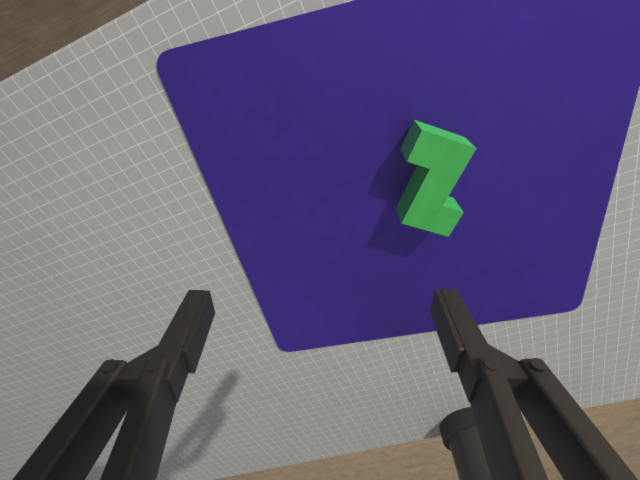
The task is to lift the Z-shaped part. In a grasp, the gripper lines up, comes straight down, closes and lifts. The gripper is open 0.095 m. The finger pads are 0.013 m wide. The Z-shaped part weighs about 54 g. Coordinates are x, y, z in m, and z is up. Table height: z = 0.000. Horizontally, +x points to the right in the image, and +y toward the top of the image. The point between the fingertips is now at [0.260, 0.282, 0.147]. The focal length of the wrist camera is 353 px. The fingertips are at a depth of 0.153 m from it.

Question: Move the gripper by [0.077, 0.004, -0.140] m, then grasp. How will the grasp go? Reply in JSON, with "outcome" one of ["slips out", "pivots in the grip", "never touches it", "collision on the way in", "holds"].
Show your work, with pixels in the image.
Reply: Open fingertips: [361, 167] and [486, 167]
Their height above the table: 0.008 m
Way in: clear.
The fingers overlap it by 0.016 m from their tips.
Width at the pads: 0.026 m
Once gripped, the pads press on it about 10° from head-on.
Weight: about 54 g
Center of mass: [432, 181], 0.010 m horizontally from the middle of where it's gripped
The pads can hold that.
Answer: {"outcome": "holds"}

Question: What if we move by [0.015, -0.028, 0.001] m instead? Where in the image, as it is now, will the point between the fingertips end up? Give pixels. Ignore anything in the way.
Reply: [352, 345]

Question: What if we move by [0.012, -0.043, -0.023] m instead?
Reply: [342, 327]

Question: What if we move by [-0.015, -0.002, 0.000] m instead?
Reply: [288, 304]

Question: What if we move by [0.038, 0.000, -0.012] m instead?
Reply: [403, 282]

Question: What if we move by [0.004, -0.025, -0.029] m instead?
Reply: [328, 297]

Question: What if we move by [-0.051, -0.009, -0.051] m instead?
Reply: [232, 249]

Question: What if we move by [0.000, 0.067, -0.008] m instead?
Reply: [322, 143]

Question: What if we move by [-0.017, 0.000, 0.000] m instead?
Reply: [282, 301]
